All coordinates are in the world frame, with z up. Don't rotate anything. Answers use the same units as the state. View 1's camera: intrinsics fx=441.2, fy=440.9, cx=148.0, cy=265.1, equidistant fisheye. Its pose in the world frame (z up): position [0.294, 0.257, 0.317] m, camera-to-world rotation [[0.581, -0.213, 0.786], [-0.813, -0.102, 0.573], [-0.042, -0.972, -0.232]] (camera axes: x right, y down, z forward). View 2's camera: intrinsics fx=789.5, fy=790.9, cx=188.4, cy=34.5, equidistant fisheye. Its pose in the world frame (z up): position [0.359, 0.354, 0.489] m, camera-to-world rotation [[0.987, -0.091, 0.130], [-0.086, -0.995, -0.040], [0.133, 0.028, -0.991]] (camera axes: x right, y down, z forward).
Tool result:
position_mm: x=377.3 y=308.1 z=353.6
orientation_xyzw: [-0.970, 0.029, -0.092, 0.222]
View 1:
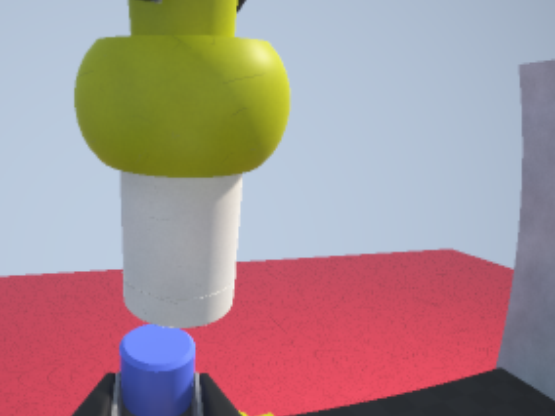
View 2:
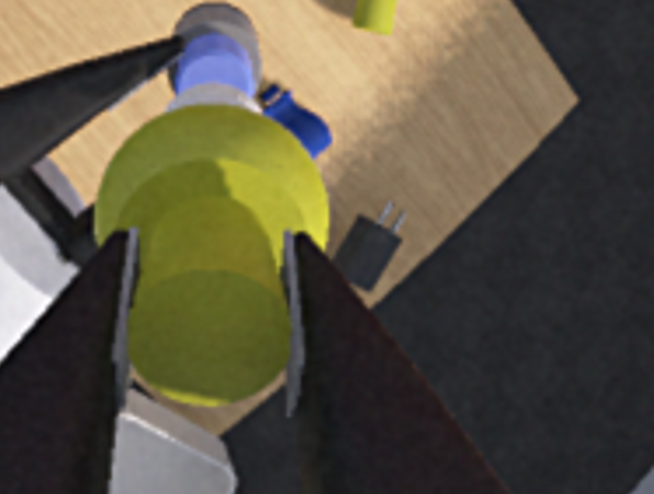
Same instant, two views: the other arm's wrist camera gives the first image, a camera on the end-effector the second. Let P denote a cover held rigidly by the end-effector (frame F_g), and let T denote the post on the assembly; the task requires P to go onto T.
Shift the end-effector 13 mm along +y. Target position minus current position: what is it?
x=0.0 y=13.0 z=0.0

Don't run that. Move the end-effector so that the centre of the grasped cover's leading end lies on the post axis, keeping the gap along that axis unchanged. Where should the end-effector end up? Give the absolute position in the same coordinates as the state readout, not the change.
x=377.9 y=315.2 z=354.9
